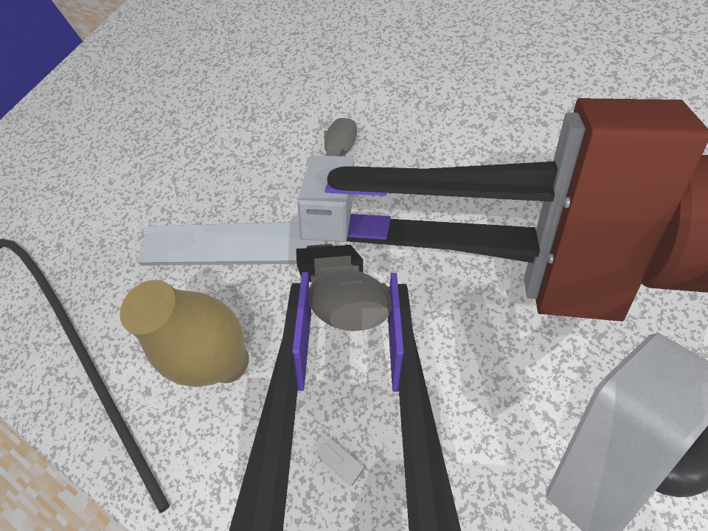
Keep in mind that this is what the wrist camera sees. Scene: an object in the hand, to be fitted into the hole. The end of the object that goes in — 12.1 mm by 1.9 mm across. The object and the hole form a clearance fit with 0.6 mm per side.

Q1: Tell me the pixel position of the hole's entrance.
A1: [319, 212]
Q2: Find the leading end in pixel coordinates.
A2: [319, 246]
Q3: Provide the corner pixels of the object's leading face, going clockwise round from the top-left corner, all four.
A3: [306, 245], [331, 243], [331, 247], [307, 249]
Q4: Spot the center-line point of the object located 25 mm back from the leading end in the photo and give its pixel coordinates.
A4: [327, 261]
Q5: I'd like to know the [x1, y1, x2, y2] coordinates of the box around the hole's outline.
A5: [306, 209, 331, 215]
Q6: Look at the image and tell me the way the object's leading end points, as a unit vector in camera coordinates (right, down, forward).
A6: [-0.21, -0.29, 0.94]
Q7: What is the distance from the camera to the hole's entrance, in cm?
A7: 24.4 cm
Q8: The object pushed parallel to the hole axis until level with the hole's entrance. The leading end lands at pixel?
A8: [326, 212]
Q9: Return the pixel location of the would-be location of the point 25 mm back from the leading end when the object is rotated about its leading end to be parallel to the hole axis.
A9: [311, 283]
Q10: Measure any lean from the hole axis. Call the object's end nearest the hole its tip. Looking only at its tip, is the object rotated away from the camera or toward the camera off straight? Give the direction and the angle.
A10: Away from the camera, 27°
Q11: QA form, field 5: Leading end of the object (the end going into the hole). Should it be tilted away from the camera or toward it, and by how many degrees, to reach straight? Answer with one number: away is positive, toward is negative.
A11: -27°
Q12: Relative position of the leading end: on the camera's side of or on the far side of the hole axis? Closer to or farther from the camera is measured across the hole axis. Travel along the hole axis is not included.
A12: Camera's side
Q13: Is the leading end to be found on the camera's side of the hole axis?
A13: Yes
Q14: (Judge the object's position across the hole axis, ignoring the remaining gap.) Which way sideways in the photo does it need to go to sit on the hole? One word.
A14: left
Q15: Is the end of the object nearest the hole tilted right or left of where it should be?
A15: left
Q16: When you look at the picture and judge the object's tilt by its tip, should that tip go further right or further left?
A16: The tip should go further right.
